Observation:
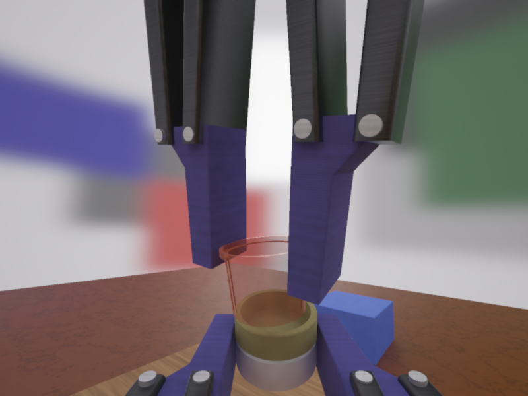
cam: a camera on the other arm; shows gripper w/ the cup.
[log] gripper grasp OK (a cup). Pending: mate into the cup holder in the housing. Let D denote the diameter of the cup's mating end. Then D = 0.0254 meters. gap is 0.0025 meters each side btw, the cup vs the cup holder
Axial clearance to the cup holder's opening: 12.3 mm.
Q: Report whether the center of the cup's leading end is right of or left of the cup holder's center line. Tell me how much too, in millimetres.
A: Left, 2.5 mm
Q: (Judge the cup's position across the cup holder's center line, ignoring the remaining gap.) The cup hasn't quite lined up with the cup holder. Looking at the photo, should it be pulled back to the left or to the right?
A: It should be pulled back to the right.
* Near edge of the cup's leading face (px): (268, 327)
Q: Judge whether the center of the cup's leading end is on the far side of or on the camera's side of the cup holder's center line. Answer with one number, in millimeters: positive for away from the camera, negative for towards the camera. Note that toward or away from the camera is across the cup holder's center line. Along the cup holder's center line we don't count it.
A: -19.4
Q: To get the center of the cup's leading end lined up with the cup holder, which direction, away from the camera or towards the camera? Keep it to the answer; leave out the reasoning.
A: Away
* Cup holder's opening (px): (275, 308)
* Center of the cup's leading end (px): (269, 307)
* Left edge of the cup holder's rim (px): (240, 308)
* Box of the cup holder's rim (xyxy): [240, 291, 310, 331]
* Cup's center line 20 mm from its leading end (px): (264, 251)
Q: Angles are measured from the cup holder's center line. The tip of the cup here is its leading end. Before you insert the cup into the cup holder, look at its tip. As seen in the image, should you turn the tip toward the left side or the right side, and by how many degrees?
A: The left side, 4 degrees
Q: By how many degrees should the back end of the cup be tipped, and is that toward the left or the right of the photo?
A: 4°, toward the right.
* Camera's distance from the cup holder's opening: 12.1 cm
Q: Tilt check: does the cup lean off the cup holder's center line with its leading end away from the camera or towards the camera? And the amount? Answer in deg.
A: Towards, 6 deg
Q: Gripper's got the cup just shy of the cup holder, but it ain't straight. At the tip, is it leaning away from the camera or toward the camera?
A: Toward
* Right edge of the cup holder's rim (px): (310, 308)
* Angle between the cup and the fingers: 9 deg
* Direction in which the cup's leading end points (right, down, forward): [0.08, 1.00, 0.04]
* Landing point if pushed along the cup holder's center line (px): (269, 339)
